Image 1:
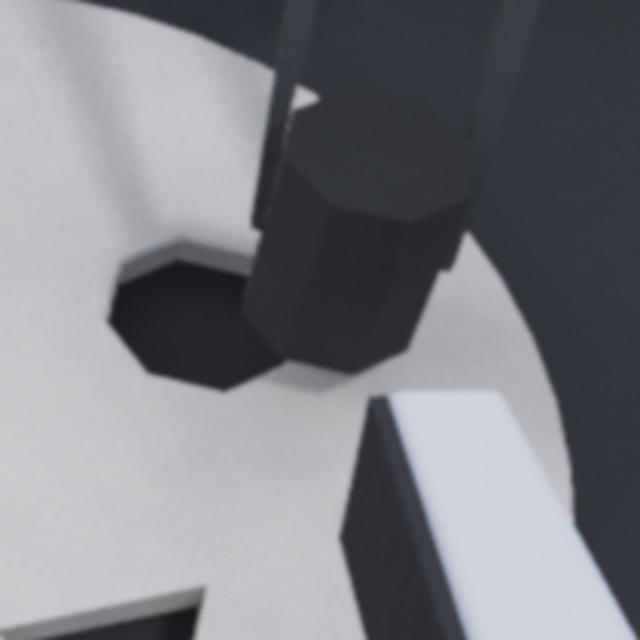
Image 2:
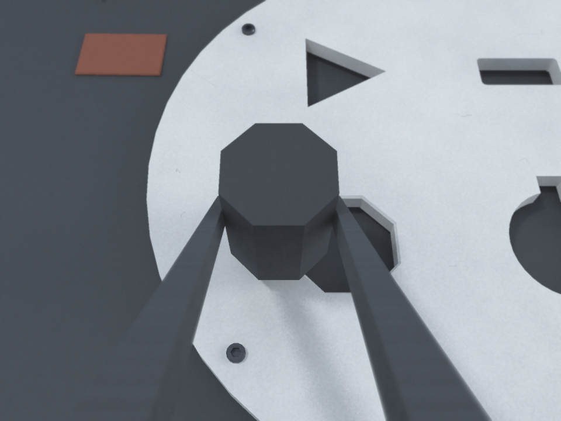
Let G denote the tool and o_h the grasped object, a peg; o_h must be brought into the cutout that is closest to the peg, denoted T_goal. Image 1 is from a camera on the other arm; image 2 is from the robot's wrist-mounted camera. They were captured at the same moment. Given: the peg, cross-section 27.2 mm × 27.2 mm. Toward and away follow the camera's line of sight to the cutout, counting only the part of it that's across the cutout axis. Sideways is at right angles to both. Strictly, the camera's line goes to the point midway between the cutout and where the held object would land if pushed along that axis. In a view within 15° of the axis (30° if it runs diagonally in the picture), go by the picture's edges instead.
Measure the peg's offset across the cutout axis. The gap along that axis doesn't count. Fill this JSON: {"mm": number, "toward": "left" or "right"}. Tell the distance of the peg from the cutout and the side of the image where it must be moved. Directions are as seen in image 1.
{"mm": 19.6, "toward": "left"}
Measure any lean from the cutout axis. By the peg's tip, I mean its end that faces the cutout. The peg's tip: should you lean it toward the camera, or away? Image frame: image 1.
away
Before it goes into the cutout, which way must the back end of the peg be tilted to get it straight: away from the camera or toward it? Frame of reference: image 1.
The back end must be tilted 2° toward the camera.
